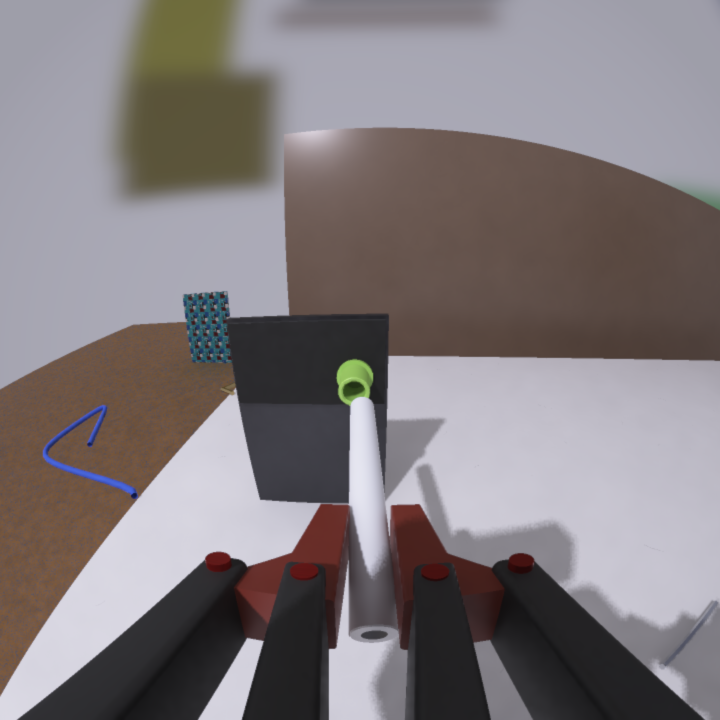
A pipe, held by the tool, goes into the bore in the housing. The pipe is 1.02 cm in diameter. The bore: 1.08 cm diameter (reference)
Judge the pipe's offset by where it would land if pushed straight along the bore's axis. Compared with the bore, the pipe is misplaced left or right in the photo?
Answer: Right
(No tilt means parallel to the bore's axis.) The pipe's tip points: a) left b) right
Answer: a
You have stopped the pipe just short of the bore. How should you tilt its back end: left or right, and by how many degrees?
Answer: Left, 2°
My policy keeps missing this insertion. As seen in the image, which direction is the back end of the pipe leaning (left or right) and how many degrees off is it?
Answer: Right, 2 degrees
